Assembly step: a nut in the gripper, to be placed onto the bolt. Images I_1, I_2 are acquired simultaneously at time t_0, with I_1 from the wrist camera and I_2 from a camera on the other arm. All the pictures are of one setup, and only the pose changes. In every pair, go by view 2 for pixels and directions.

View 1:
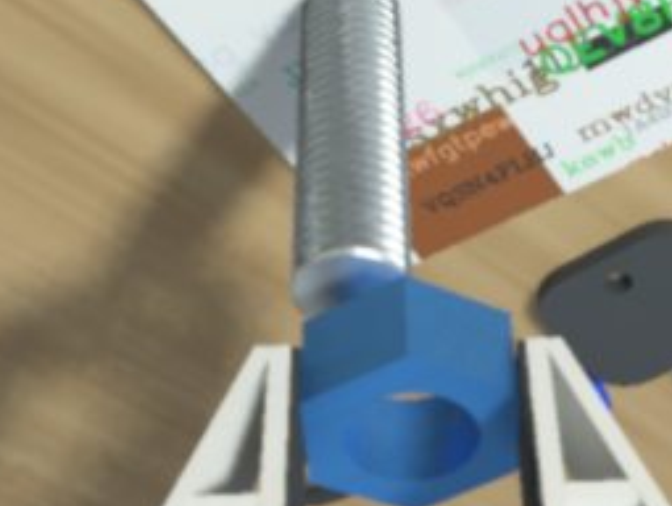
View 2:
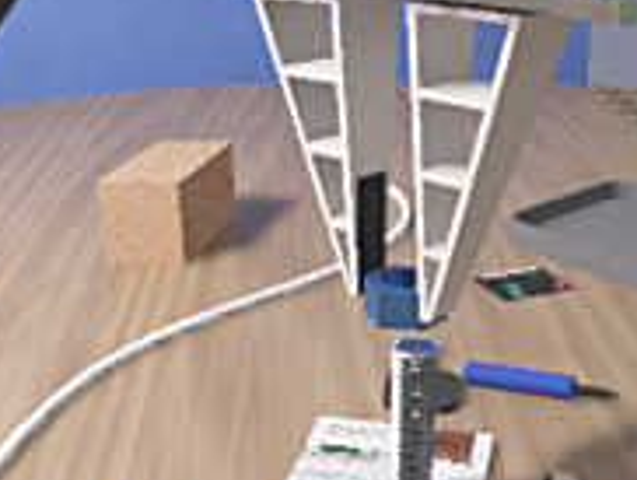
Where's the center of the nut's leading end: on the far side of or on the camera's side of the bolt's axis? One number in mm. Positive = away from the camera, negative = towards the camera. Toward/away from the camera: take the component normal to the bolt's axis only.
+5.0

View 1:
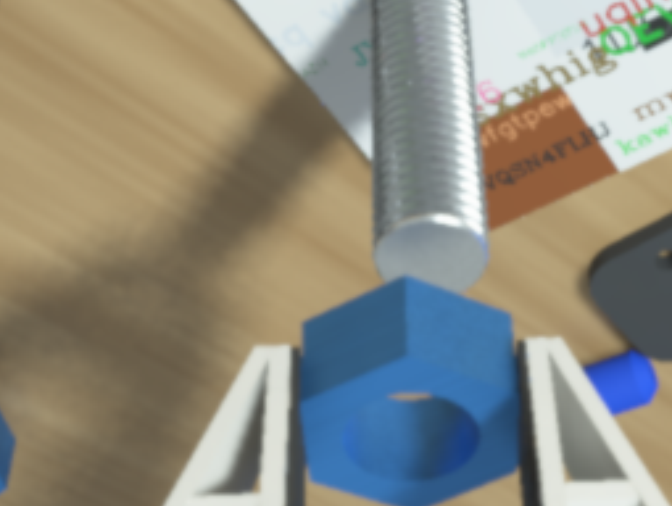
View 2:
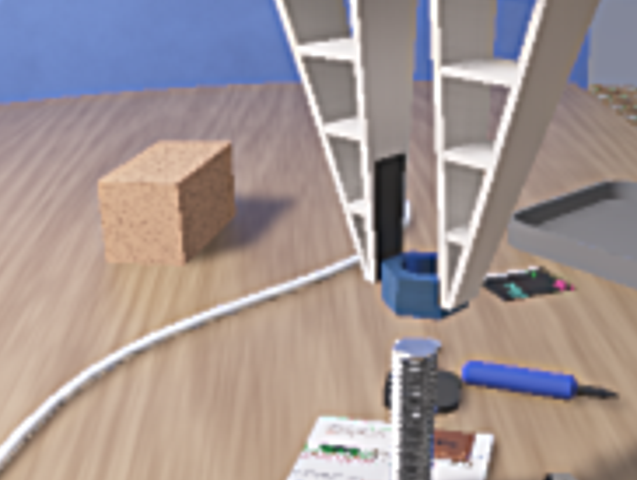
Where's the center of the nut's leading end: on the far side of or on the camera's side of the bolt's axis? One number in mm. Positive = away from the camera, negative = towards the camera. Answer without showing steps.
-1.5

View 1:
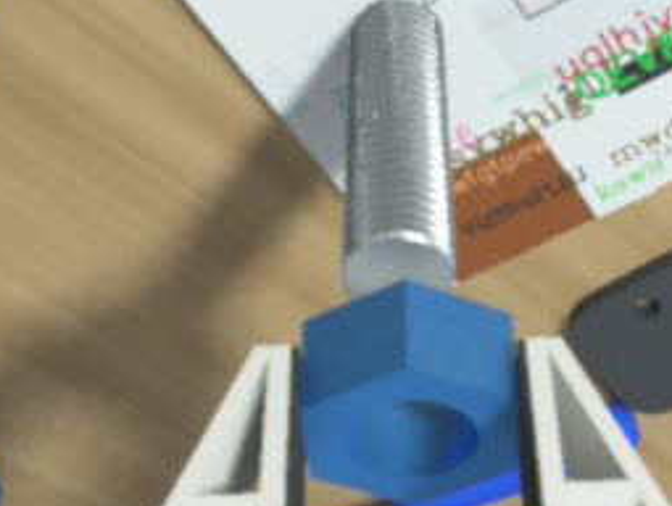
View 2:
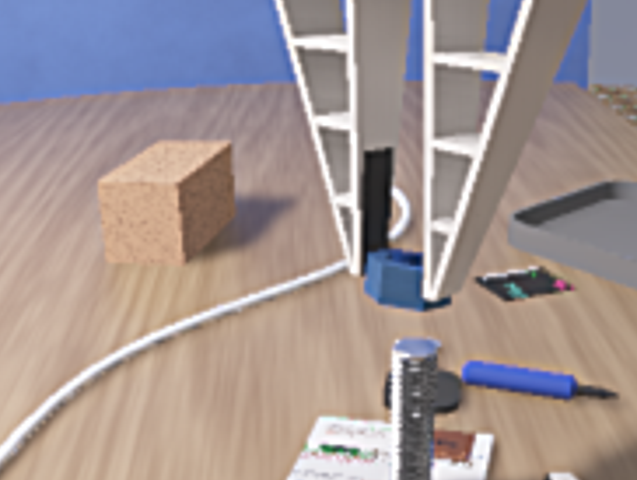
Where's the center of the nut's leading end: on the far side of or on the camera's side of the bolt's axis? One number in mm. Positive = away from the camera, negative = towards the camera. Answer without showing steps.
-1.3
